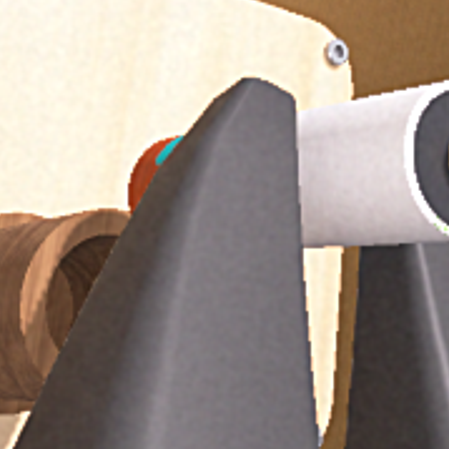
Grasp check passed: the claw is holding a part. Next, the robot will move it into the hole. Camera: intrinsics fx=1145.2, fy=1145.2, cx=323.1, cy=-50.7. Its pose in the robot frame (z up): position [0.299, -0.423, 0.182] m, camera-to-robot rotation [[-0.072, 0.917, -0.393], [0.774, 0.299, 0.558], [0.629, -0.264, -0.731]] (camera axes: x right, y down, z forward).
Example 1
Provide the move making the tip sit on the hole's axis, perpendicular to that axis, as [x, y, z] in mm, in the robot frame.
[12.8, -2.1, 0.0]

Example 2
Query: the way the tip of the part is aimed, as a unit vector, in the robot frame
[-0.04, 0.01, -1.00]

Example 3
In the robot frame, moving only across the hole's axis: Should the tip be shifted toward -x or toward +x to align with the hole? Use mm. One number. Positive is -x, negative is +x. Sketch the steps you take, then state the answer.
Move toward the bottom of the picture ≈ 11.8 mm, along [0.96, 0.27, 0.00]
Move further from the camera ≈ -5.4 mm, along [-0.27, 0.96, 0.00]
x: 11.8 × 0.96 + -5.4 × -0.27 = 12.8 mm
Answer: -12.8

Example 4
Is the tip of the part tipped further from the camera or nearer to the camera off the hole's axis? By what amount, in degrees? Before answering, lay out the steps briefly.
Tip at [177, 195]
30 mm back along its center line: [328, 176]
If it were straight, that would be at [331, 164]
The difference has a component of 4.0 px nearer to the camera
At about 7.36 px/mm, that's 4.0 / 7.36 = 0.5 mm
Its tail end leans asin(0.5 / 30) = 1° that way, so its tip points further from the camera
Answer: 1° further

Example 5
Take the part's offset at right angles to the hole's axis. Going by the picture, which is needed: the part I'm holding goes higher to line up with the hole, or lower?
lower

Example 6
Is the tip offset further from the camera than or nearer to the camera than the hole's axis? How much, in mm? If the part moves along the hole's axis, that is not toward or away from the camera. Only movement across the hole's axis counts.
5.4 mm further

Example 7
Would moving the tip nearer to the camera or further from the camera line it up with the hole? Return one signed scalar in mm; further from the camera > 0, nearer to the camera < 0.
-5.4

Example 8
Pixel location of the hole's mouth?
[108, 303]

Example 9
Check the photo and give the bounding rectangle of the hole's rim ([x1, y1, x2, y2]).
[45, 234, 166, 375]

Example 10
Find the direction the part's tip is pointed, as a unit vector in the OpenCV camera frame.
[-0.62, 0.23, 0.75]

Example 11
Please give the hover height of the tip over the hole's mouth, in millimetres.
9.7

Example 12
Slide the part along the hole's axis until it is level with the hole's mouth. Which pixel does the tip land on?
[137, 203]

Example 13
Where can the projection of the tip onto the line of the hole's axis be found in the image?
[148, 300]
